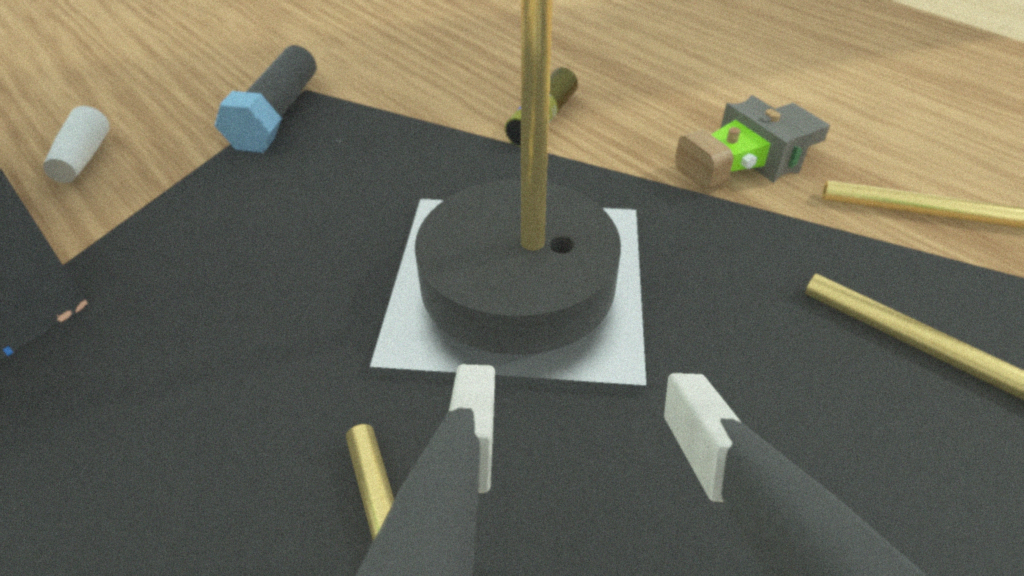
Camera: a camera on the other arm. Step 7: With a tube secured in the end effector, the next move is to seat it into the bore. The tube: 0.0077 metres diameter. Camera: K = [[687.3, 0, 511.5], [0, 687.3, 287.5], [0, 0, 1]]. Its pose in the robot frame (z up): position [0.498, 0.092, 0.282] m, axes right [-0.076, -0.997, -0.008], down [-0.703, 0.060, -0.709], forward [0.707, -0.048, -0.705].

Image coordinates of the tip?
(532,242)
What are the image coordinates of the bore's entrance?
(561,244)
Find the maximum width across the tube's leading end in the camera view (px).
24
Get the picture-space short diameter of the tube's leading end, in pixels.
16
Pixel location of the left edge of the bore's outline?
(548,243)
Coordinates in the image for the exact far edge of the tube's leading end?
(533,234)
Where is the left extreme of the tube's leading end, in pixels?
(520,242)
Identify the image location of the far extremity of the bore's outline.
(561,235)
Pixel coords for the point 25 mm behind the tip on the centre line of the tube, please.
(533,178)
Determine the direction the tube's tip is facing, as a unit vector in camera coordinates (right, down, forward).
[0.01, 0.71, 0.71]
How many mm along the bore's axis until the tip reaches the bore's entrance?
0.9 mm
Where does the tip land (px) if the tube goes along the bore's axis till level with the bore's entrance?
(532,244)
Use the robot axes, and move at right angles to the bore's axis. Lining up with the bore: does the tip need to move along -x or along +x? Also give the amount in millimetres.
0.8 mm -x
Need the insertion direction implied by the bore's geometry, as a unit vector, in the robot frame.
[0.00, 0.00, -1.00]
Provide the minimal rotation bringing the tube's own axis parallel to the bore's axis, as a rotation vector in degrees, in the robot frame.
[0, 0, 0]
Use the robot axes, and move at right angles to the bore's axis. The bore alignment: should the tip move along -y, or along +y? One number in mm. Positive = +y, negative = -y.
-9.3
